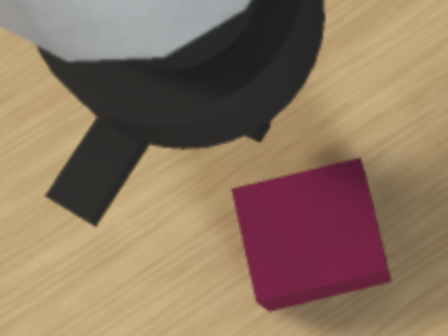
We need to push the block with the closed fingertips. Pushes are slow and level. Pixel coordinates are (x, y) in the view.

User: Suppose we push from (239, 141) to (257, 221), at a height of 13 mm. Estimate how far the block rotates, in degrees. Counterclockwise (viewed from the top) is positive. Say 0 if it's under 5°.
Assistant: 22
